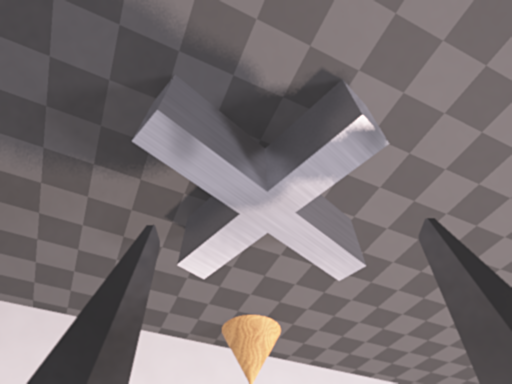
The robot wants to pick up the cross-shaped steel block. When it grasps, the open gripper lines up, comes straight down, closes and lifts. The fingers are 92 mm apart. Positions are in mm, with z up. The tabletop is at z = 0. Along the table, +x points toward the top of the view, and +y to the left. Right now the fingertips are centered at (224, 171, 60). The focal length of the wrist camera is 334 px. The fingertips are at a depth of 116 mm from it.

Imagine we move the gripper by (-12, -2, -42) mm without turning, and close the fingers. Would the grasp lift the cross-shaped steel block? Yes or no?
Yes

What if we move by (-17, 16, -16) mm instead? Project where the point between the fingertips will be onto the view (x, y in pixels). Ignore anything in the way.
(245, 230)
